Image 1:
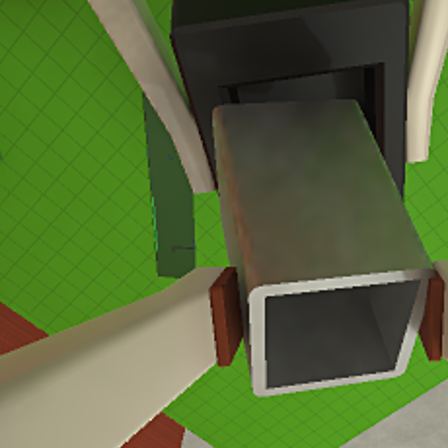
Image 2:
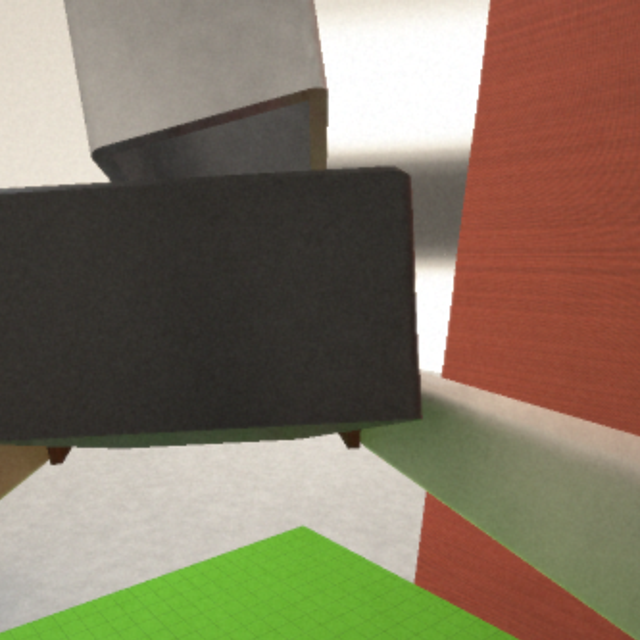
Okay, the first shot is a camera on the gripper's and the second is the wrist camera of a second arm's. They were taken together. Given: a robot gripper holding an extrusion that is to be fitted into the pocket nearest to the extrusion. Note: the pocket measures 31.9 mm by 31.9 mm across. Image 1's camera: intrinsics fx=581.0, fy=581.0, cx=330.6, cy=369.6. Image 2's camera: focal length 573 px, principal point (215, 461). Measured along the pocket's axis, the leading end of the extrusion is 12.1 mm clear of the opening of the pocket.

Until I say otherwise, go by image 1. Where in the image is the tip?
(286, 167)

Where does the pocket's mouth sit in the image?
(310, 146)

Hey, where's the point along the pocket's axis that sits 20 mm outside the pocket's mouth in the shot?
(318, 204)

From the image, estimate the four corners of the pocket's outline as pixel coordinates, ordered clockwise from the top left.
(227, 93), (375, 71), (377, 190), (256, 207)

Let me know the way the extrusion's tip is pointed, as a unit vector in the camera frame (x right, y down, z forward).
[-0.23, -0.80, 0.55]

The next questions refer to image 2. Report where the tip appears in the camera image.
(223, 172)

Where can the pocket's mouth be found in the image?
(188, 269)

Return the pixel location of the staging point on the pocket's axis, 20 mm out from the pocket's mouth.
(181, 137)

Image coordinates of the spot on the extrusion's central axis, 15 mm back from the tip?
(205, 68)

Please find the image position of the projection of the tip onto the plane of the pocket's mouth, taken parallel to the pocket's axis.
(227, 257)

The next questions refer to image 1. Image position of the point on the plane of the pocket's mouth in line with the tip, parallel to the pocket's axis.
(282, 133)

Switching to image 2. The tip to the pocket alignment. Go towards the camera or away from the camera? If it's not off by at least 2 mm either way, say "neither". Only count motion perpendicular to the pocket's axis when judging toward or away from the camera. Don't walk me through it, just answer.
Away

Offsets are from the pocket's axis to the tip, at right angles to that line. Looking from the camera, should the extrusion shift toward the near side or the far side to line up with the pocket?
Far side

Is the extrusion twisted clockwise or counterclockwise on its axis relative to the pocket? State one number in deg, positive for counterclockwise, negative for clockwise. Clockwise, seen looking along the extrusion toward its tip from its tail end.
-10

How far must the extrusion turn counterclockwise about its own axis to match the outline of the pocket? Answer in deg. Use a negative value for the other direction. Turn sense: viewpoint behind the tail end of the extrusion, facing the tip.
10

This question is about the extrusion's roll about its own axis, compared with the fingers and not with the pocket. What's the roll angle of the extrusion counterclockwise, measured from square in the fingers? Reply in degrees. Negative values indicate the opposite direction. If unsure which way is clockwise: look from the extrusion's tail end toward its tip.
-7

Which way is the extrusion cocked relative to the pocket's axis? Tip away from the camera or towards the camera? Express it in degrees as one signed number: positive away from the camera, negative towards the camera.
1

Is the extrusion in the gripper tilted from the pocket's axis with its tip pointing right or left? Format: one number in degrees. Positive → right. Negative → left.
7

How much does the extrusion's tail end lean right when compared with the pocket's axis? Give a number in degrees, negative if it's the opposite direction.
-7
